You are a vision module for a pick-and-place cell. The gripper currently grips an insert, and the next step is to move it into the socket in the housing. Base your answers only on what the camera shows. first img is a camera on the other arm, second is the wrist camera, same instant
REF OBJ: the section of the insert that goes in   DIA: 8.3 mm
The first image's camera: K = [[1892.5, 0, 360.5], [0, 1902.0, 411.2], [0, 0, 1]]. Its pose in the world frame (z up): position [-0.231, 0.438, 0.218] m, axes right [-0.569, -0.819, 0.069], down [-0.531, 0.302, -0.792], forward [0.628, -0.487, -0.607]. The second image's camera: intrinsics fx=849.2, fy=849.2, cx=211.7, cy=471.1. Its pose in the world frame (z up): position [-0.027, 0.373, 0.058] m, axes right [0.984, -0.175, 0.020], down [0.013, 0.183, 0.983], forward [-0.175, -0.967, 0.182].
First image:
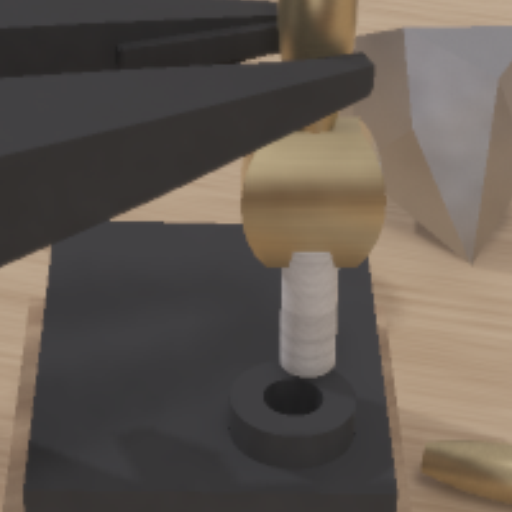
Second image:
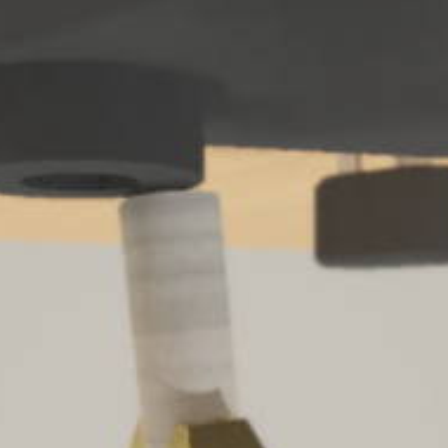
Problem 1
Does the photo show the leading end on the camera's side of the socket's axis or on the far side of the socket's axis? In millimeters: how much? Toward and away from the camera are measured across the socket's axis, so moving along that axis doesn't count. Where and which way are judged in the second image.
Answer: far side, 4.4 mm
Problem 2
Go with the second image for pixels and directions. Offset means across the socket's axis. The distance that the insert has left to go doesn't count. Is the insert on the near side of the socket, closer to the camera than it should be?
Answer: No
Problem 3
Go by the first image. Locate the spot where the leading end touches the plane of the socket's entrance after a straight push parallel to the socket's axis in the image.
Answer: [307, 366]
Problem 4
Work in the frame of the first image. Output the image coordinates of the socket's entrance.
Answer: [293, 397]
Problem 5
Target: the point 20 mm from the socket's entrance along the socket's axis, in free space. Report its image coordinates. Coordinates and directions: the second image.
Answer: [92, 445]
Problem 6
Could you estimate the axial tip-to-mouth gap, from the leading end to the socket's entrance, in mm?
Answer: 0.6 mm
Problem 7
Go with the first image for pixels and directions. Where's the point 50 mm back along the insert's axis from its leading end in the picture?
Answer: [316, 52]
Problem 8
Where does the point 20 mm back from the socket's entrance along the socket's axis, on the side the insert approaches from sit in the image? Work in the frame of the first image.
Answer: [299, 284]
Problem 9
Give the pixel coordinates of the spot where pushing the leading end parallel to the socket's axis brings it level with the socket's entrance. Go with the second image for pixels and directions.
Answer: [168, 190]
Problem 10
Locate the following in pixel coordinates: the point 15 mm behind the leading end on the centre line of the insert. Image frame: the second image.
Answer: [186, 382]
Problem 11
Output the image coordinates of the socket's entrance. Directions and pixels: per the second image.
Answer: [80, 182]
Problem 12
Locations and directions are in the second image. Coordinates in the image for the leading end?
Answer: [168, 198]
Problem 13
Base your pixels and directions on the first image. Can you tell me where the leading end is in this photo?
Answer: [307, 362]
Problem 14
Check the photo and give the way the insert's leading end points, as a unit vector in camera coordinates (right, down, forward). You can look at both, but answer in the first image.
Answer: [-0.04, 0.83, 0.55]
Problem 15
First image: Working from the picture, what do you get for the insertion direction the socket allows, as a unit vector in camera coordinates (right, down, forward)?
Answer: [-0.07, 0.79, 0.61]
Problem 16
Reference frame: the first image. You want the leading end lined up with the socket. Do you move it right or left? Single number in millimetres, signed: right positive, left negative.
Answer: -1.8
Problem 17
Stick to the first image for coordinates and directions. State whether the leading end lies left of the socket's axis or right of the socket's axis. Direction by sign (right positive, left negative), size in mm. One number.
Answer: 1.8
